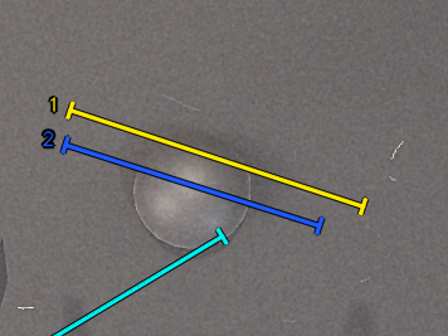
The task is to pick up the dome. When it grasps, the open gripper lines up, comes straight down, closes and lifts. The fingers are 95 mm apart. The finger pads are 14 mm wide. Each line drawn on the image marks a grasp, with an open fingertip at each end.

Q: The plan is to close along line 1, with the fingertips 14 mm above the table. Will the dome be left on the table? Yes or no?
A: Yes
